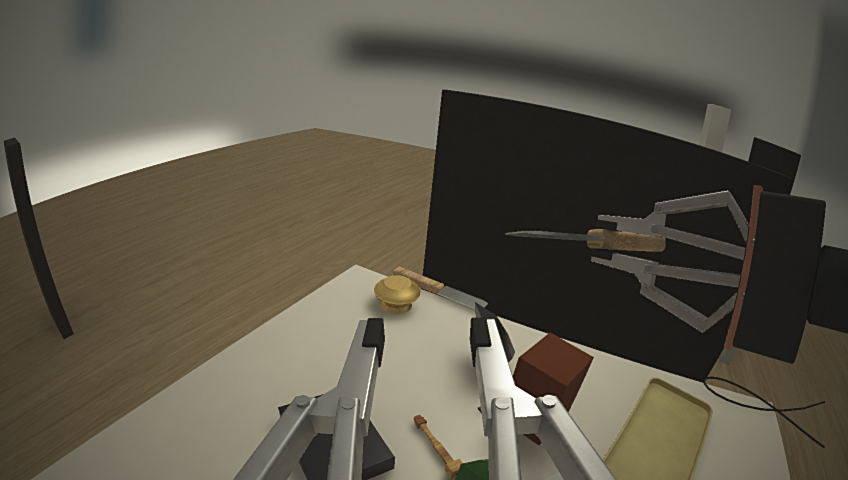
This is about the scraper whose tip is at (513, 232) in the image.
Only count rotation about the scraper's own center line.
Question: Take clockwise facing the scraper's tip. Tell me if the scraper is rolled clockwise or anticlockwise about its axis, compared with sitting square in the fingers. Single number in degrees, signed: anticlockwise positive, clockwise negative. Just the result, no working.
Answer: 10.6
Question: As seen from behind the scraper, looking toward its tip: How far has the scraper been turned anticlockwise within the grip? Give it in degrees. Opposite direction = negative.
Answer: -10.6
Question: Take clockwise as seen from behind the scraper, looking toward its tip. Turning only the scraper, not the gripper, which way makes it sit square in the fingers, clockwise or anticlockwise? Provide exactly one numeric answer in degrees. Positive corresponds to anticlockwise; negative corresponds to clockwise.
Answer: 10.6
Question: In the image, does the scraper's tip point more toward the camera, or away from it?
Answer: Toward
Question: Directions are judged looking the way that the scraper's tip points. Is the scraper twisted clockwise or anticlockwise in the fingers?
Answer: Clockwise
